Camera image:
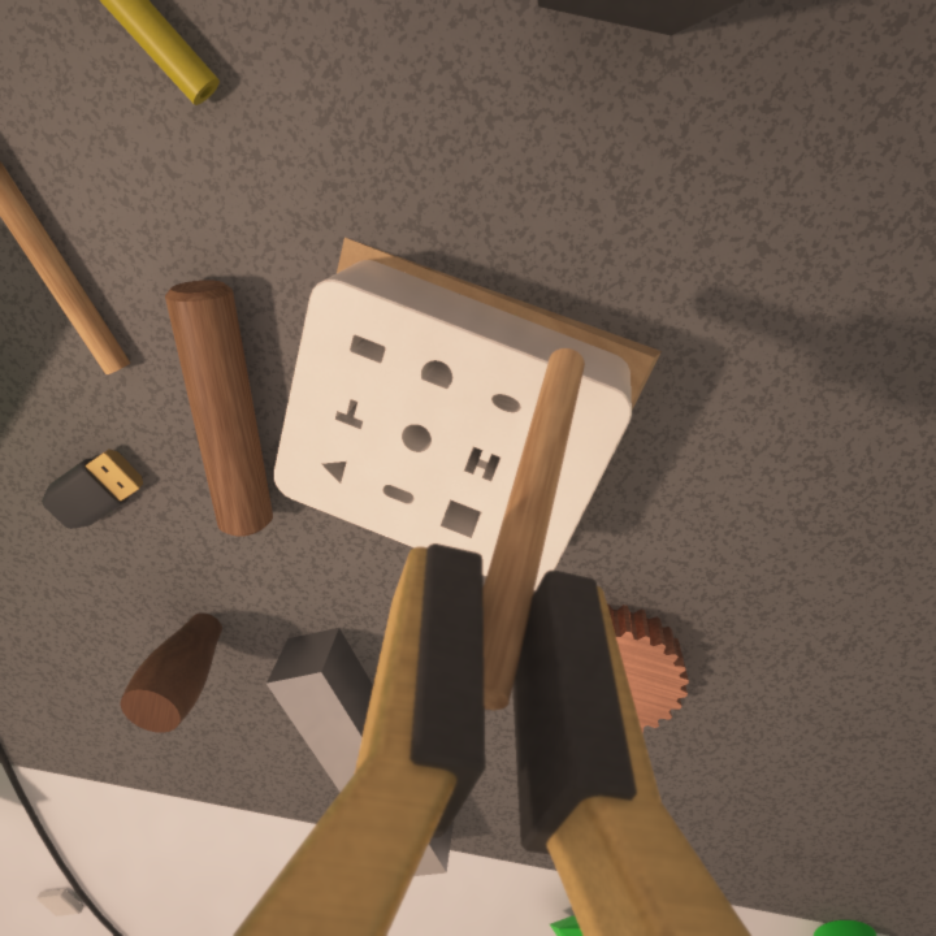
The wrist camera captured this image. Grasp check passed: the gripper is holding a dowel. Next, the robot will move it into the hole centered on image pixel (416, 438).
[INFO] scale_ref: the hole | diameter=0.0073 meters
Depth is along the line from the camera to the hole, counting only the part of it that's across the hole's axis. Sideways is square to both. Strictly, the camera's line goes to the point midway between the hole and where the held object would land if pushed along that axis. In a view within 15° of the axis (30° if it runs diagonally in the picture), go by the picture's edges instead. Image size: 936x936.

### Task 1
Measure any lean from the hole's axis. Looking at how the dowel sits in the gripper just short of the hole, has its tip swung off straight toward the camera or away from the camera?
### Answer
Its tip has swung 17.4° toward the camera.

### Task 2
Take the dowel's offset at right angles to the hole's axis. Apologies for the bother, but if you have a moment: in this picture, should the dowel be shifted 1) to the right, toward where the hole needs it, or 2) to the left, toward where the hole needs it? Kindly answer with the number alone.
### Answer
2

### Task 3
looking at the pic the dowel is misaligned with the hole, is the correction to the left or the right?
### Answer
to the left

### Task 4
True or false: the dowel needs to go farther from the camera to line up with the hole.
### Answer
True

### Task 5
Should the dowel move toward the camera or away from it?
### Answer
away
